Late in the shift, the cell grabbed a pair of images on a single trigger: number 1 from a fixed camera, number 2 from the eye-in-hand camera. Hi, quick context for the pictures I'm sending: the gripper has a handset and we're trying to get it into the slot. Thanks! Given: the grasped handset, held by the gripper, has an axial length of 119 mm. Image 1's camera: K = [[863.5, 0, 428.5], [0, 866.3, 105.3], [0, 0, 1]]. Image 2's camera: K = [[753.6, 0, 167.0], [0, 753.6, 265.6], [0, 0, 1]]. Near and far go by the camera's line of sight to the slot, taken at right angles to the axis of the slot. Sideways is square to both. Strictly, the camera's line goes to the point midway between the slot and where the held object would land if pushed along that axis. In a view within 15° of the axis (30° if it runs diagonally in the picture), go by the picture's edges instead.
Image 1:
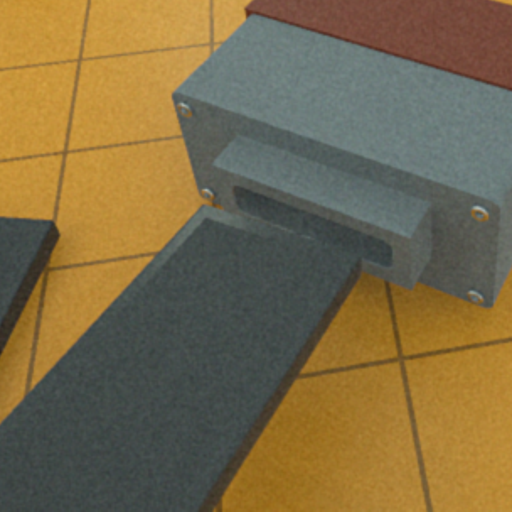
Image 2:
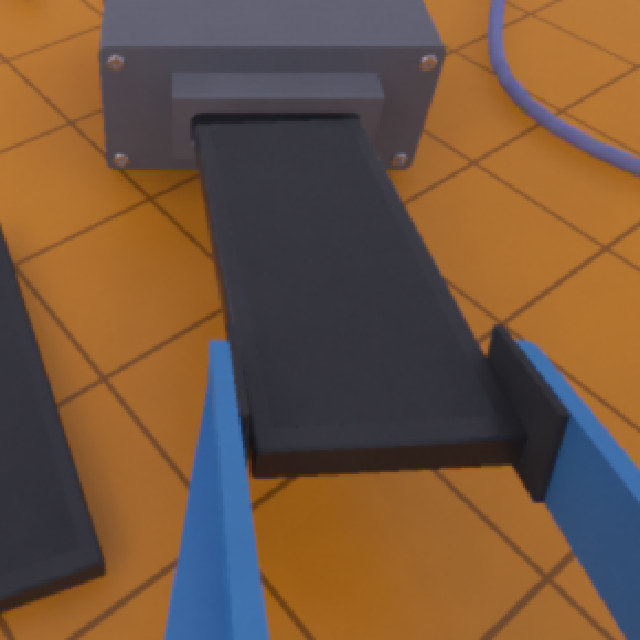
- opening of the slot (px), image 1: [310, 226]
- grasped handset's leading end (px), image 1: [280, 239]
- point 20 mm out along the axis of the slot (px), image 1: [274, 278]
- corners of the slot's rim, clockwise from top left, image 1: [231, 184], [391, 244], [392, 271], [237, 211]
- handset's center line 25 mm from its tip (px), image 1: [232, 301]
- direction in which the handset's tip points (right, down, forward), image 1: [0.36, -0.52, 0.77]
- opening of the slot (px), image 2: [274, 129]
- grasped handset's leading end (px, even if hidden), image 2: [276, 134]
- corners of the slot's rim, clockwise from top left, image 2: [191, 113], [361, 113], [354, 145], [190, 145]
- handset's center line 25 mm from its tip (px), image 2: [291, 178]
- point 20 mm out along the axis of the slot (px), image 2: [280, 170]
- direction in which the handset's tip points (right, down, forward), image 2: [-0.06, -0.63, 0.77]
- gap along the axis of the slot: 12.4 mm
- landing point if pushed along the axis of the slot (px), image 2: [272, 109]
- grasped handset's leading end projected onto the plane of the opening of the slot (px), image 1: [303, 207]
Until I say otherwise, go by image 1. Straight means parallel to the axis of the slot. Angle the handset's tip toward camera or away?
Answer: toward
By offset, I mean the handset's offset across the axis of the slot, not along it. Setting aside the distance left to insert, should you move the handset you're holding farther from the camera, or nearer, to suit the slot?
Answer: Farther
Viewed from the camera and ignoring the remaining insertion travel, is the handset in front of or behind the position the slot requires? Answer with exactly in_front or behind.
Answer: in_front
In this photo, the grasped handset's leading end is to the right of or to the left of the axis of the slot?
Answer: left
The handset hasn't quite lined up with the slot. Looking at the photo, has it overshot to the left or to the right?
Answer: It has overshot to the left.
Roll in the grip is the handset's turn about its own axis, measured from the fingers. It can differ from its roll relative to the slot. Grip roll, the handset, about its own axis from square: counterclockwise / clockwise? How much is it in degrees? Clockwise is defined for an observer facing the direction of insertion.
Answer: 0 degrees
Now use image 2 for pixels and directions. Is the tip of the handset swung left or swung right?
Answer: It's swung left.
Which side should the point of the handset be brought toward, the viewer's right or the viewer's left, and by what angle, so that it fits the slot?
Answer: The viewer's right, 5°
